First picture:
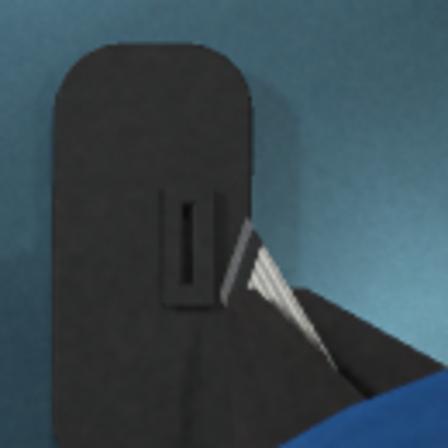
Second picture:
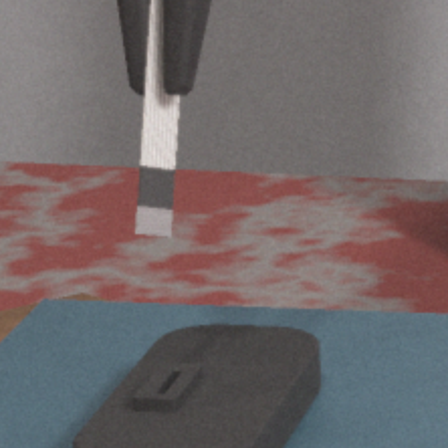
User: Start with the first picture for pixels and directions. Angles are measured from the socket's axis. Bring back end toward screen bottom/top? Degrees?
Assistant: Toward screen top, 19°

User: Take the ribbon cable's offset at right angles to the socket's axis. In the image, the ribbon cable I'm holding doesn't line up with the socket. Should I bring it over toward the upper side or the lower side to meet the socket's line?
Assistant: upper

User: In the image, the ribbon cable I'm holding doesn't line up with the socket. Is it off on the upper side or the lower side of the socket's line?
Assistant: lower

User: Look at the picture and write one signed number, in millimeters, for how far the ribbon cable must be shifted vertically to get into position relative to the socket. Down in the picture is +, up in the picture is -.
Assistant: -1.7 mm

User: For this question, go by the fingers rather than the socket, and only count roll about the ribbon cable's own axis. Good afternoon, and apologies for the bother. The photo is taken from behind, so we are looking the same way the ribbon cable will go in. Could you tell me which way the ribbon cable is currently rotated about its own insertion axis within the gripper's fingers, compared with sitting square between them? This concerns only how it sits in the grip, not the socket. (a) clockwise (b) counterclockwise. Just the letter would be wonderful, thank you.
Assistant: a

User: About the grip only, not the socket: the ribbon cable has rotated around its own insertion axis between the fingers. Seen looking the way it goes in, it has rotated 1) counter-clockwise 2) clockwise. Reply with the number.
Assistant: 2

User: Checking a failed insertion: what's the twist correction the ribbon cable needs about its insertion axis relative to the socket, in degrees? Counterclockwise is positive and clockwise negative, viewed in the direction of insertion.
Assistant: 14°

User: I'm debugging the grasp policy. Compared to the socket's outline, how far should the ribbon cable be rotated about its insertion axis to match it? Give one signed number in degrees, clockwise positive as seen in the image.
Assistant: -14°

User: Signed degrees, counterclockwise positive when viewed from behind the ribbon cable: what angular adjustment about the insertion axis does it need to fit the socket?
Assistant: +14

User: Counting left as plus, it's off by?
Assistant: -1.8 mm

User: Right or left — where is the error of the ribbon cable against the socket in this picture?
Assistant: Right
